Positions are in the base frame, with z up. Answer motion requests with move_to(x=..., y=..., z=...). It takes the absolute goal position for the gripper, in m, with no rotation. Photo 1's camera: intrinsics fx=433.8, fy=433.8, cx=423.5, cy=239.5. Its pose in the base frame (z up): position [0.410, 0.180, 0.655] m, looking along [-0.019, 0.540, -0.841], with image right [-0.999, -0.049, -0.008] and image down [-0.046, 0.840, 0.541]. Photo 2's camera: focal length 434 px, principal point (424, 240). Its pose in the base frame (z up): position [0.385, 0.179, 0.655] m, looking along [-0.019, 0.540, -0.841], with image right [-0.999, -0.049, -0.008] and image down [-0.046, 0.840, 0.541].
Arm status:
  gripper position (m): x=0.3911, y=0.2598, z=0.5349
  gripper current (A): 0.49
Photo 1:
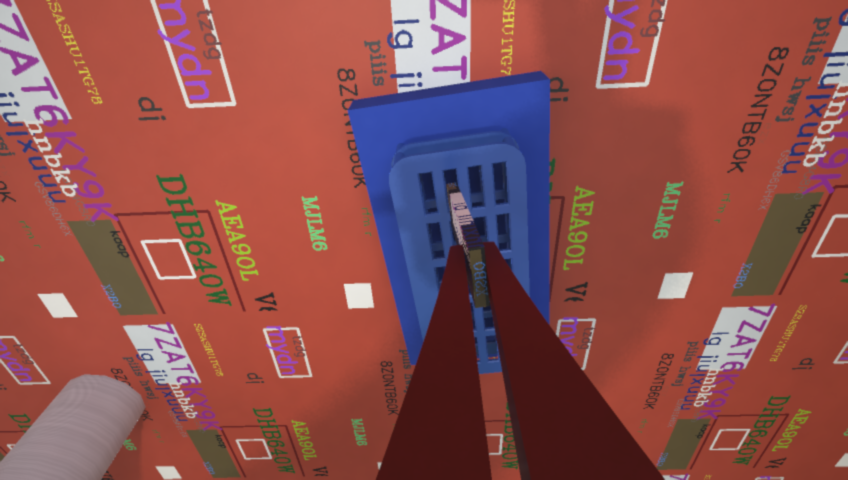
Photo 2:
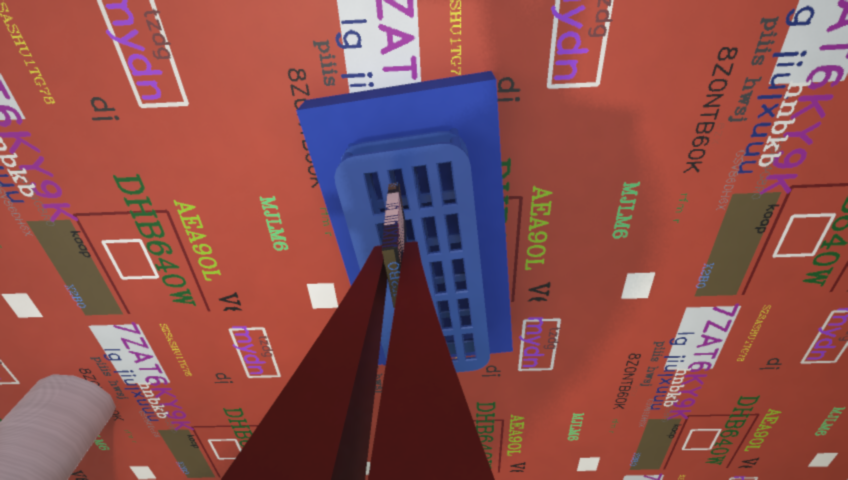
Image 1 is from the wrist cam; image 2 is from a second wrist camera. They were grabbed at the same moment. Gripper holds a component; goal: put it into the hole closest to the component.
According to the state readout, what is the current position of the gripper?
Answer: x=0.3911, y=0.2598, z=0.5349
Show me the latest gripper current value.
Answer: 0.49 A
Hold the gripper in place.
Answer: move_to(x=0.3911, y=0.2598, z=0.5349)
